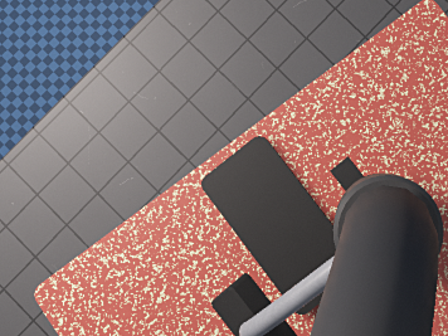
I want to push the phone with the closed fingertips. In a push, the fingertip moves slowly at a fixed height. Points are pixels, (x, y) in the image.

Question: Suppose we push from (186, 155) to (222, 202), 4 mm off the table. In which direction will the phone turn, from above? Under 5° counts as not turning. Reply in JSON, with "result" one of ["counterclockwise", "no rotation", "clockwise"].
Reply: {"result": "counterclockwise"}
